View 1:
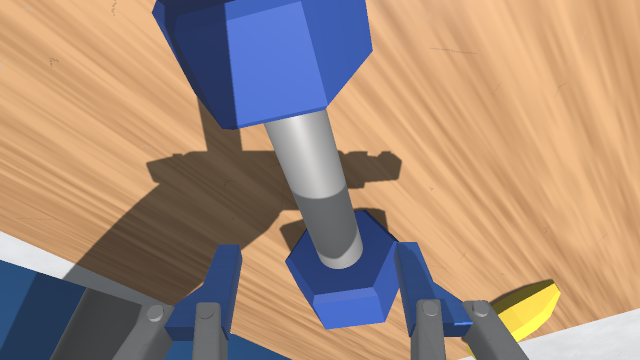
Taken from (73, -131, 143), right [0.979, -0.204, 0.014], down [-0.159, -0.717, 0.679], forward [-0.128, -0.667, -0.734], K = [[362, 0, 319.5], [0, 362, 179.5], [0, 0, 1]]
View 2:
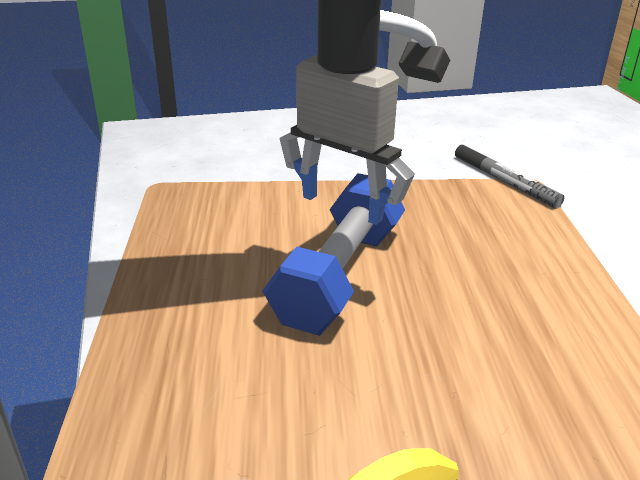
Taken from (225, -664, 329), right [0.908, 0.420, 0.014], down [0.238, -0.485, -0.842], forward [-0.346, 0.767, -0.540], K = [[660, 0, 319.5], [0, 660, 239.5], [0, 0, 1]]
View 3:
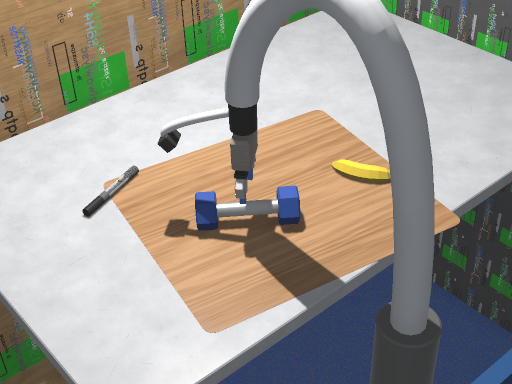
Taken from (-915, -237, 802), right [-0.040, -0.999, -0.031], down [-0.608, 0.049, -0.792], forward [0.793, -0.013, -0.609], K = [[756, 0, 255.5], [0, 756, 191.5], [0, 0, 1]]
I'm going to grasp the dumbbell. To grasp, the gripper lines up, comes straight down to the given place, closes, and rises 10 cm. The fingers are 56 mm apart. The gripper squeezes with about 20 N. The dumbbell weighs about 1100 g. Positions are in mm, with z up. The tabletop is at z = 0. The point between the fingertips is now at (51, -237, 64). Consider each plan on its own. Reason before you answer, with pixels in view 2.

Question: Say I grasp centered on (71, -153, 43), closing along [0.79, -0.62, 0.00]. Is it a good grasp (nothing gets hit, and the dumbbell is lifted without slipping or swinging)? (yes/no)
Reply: Open fingertips: (381, 179) and (414, 206)
Their height above the table: 43 mm
Way in: clear.
The fingers overlap it by 9 mm from their tips.
They meet a corner or a slope.
That's too steep for friction to hold.
Answer: no

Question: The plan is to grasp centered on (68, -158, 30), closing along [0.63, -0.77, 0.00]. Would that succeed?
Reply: Open fingertips: (381, 191) and (402, 221)
Their height above the table: 30 mm
Way in: clear.
The fingers overlap it by 25 mm from their tips.
They meet a corner or a slope.
That's too steep for friction to hold.
Answer: No
